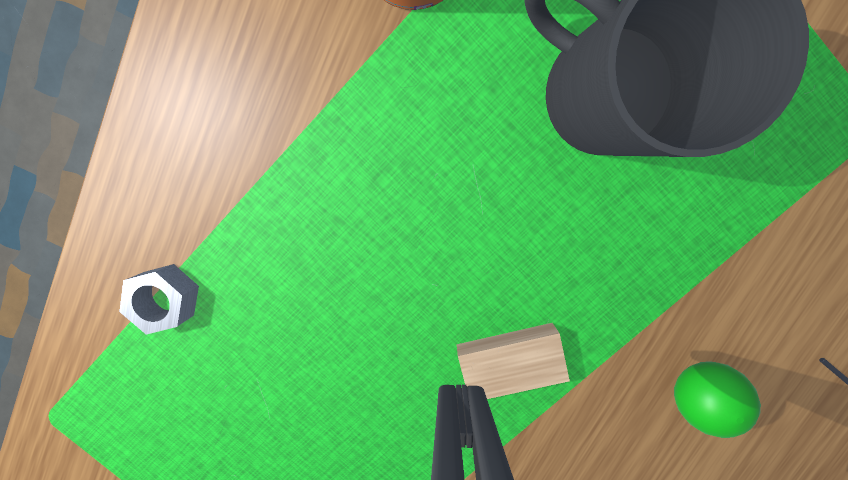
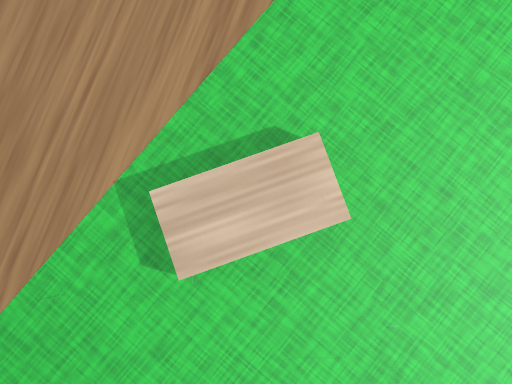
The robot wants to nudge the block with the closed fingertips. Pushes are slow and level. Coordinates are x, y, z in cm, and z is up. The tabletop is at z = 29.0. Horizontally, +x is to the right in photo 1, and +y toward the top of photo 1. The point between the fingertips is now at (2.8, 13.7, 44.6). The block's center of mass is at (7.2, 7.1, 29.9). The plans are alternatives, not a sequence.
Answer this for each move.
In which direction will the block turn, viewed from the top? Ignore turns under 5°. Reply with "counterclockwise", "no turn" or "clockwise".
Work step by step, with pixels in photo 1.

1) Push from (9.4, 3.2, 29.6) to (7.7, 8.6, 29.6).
Center of mass: (511, 362)
Path: (539, 411) to (518, 340)
Looking along the push, its line passes 0.9 cm right of the center of mass.
Pushing on the right turns it counterclockwise.
Answer: counterclockwise

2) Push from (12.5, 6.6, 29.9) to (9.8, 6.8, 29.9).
Center of mass: (511, 362)
Path: (590, 370) to (550, 367)
Looking along the push, its line passes 0.1 cm left of the center of mass.
That leaves almost no lever to turn it.
Answer: no turn
